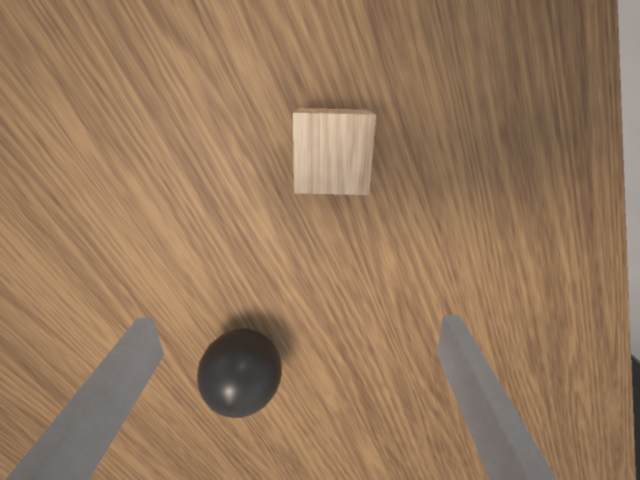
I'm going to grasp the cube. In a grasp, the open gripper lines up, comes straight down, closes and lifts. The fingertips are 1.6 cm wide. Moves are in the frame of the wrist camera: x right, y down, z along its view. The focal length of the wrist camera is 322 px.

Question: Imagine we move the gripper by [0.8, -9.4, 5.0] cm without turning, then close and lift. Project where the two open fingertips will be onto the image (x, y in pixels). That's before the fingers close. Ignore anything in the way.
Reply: [228, 111] and [416, 107]

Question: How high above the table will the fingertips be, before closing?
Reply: 2.0 cm

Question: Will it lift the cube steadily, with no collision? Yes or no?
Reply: Yes

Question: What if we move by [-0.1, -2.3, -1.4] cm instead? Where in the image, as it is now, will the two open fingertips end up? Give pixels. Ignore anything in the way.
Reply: [134, 270] and [452, 266]

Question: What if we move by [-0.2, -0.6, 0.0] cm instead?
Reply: [155, 315] and [432, 312]

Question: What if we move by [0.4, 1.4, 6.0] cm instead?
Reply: [226, 327] and [403, 326]

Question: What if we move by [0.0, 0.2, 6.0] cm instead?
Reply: [218, 305] and [395, 303]

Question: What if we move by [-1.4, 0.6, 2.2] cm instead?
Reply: [153, 333] and [381, 331]

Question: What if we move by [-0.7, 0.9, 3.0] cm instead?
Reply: [179, 334] and [395, 333]

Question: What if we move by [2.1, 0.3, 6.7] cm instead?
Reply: [262, 303] and [431, 301]
